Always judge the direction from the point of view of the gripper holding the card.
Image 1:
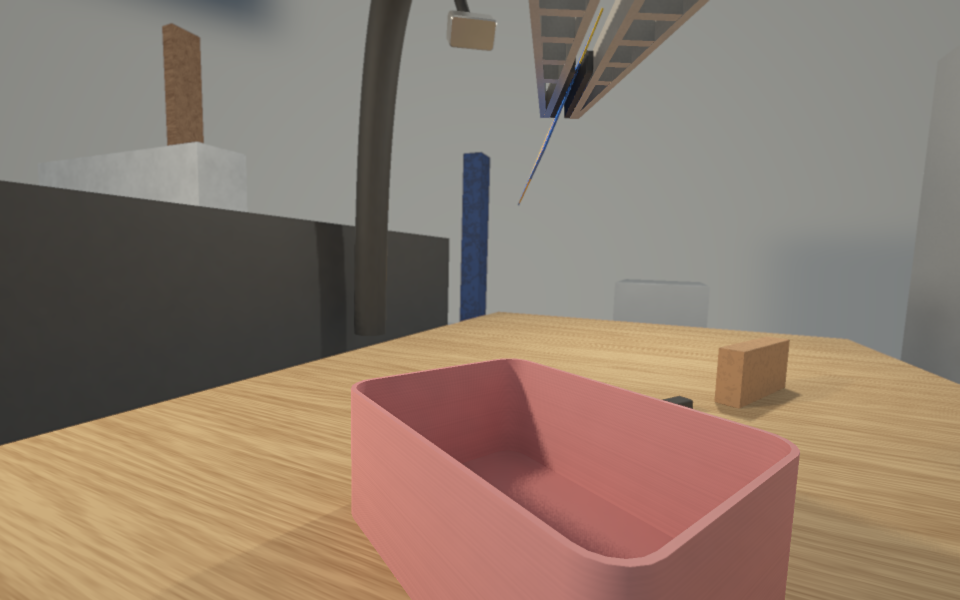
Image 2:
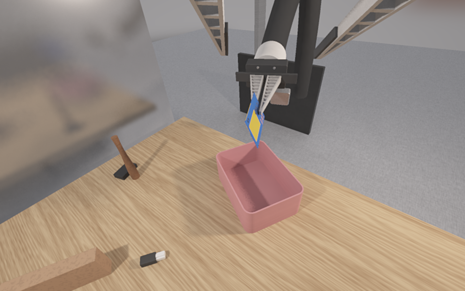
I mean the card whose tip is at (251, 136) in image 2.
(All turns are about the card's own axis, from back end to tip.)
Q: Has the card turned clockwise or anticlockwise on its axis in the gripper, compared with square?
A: Clockwise
